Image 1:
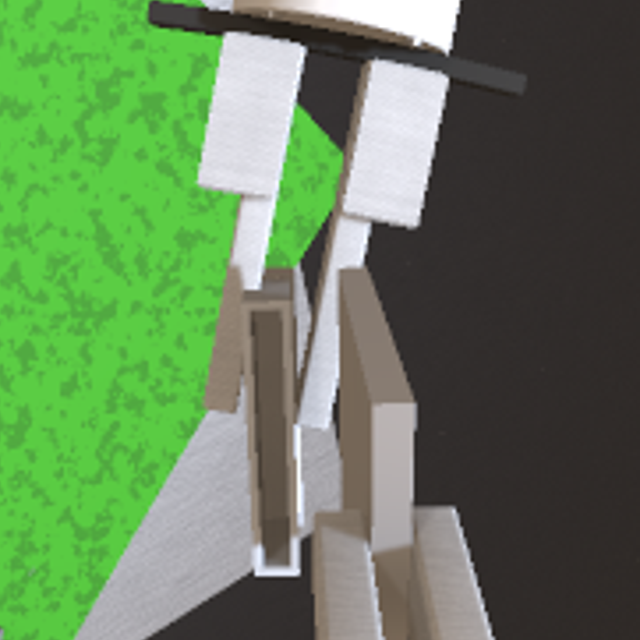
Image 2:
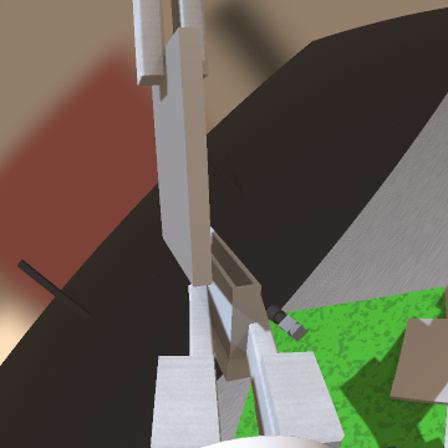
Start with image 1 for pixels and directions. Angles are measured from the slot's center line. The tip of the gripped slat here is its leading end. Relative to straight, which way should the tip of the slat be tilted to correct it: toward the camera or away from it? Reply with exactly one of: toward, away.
away

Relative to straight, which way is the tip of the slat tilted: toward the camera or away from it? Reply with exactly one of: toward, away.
toward

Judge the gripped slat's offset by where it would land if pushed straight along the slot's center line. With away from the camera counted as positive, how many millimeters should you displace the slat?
10 mm

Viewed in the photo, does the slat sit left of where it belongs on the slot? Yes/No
No

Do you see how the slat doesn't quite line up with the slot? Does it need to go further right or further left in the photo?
It needs to go further left.
